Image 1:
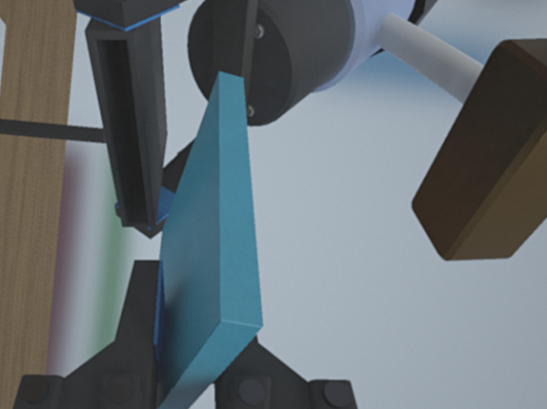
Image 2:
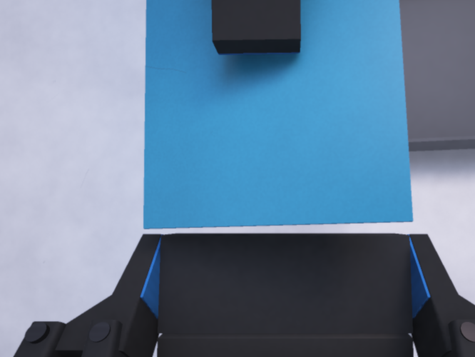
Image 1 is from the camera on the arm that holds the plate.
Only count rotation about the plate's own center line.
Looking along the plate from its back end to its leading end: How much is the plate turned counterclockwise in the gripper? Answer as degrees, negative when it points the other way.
-14

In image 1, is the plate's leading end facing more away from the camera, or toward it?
Away
